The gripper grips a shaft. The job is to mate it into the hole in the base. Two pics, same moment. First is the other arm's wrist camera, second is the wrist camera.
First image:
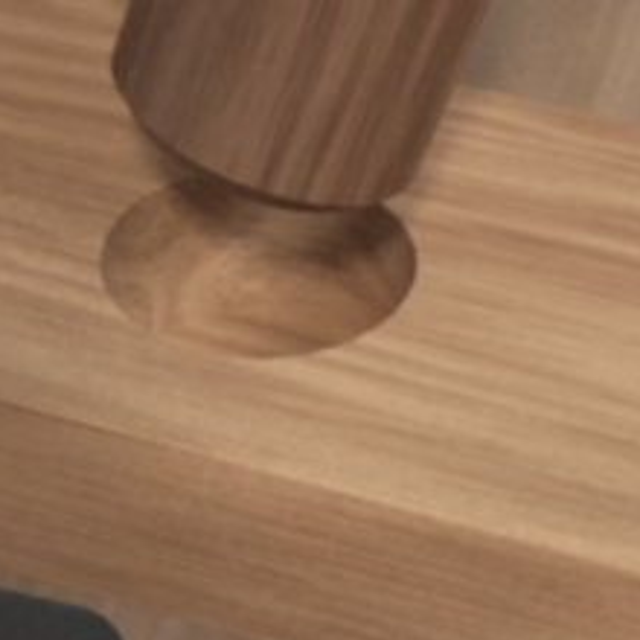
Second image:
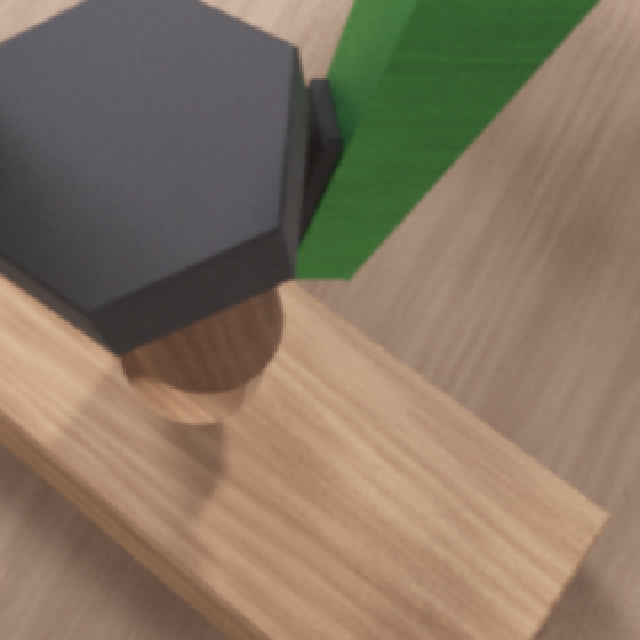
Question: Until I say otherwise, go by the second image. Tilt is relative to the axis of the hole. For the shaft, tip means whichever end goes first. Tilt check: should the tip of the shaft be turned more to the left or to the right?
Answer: left
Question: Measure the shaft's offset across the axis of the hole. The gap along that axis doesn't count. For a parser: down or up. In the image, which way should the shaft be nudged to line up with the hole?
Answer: down
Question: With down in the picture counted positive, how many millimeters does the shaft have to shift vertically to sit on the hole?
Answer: 1 mm
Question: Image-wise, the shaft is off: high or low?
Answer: High
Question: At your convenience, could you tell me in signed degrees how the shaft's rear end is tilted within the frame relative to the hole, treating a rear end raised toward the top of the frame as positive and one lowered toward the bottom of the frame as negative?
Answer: +2°
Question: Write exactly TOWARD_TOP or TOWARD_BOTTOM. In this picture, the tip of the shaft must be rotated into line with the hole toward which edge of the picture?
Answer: TOWARD_TOP
